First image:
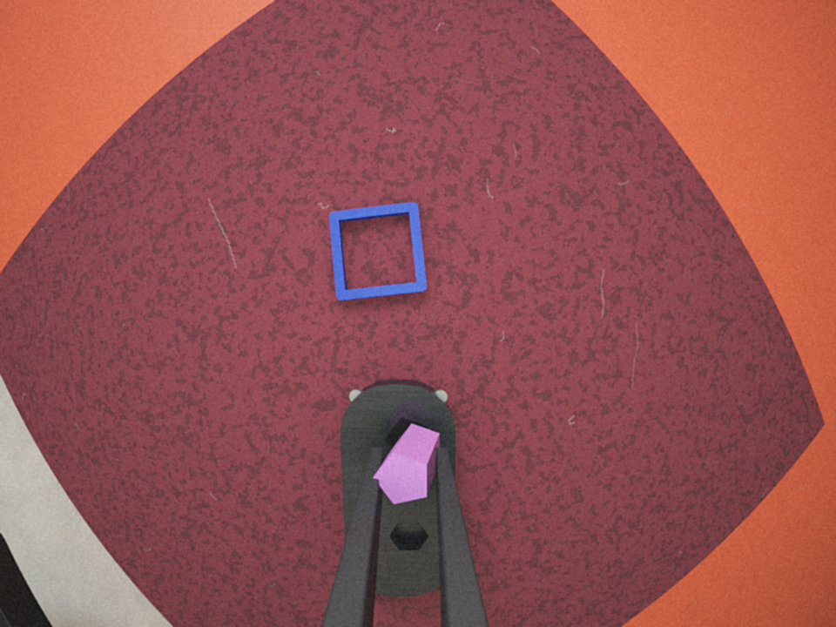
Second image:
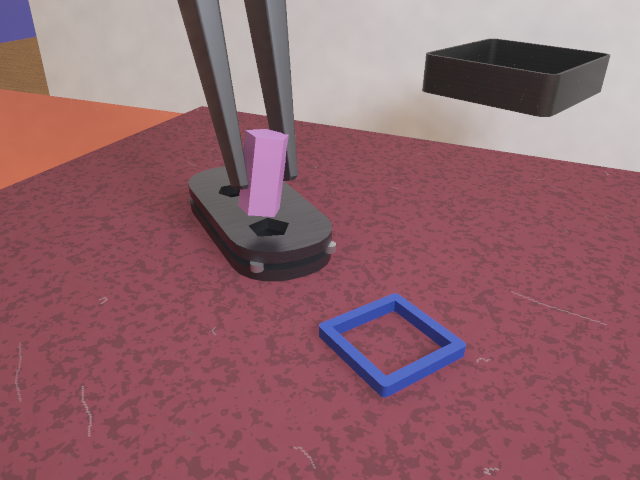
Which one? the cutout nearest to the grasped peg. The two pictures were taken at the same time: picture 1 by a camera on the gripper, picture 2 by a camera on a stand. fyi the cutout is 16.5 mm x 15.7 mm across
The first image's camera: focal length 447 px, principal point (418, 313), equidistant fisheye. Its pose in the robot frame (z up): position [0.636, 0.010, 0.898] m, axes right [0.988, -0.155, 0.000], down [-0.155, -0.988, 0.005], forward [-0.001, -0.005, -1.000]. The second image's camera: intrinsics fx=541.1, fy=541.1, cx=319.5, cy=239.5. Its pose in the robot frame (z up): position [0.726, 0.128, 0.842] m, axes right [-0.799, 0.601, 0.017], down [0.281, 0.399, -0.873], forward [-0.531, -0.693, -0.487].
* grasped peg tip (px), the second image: (259, 209)
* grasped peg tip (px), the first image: (419, 446)
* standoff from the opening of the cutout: 9 mm
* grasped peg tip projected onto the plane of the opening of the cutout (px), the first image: (419, 439)
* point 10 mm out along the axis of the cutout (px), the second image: (268, 204)
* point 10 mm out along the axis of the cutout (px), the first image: (407, 447)
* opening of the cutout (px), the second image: (269, 227)
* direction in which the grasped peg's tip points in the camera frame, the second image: [-0.15, 0.91, 0.39]
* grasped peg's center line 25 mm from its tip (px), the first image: (405, 473)
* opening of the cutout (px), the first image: (408, 439)

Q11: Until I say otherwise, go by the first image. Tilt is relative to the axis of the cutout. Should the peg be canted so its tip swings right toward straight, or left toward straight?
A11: Left

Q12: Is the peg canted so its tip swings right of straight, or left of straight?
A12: Right
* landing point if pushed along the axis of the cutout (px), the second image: (260, 229)
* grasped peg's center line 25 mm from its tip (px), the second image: (266, 146)
